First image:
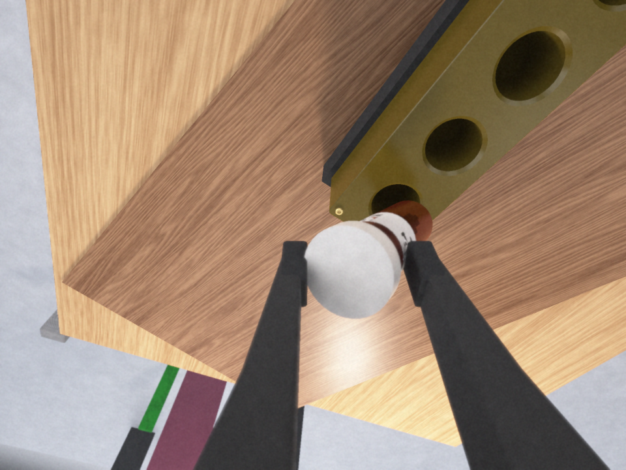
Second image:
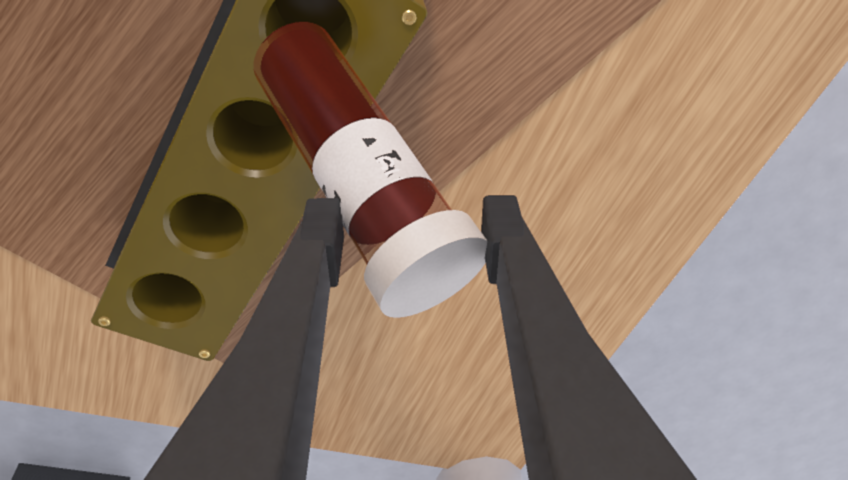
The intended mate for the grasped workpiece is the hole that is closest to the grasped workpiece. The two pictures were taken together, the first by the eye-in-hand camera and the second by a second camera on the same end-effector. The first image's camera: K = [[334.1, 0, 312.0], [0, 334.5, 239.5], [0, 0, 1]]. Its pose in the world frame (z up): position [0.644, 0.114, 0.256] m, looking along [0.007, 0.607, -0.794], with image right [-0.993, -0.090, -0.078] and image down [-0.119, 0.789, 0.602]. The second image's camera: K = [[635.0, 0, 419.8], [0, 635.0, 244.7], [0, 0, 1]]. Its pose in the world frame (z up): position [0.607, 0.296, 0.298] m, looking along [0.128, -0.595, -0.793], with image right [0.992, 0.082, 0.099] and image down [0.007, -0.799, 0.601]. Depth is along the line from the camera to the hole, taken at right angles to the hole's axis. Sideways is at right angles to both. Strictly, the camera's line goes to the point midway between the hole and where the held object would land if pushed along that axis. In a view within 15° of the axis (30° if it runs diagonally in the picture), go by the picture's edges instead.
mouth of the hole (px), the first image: [395, 207]
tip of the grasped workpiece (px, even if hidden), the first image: [408, 224]
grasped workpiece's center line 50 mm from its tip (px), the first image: [382, 244]
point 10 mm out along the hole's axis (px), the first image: [397, 215]
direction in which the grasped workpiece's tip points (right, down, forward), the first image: [0.47, -0.22, 0.85]
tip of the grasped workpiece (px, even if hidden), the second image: [292, 57]
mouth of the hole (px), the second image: [308, 33]
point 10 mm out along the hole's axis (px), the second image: [307, 43]
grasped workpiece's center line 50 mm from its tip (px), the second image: [362, 164]
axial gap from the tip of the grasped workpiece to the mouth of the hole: 20 mm
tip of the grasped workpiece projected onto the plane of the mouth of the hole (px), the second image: [296, 36]
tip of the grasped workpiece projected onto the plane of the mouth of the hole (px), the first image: [403, 206]
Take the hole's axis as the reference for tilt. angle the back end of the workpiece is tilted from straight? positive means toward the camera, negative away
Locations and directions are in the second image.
-15°
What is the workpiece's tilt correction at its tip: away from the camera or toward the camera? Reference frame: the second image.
The tip needs 15° away from the camera.
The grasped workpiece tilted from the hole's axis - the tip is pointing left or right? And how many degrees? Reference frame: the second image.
left, 29°
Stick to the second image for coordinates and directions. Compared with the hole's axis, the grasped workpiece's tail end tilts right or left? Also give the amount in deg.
right, 29°
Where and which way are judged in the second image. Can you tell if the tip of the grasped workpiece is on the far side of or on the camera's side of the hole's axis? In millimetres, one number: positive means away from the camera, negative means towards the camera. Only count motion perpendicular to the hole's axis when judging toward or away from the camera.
+2
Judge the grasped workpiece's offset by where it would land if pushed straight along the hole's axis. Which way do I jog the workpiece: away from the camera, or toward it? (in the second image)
toward
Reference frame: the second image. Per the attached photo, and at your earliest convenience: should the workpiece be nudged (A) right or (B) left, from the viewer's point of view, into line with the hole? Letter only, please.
A
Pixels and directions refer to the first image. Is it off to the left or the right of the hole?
right
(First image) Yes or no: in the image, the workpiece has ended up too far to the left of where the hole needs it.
No
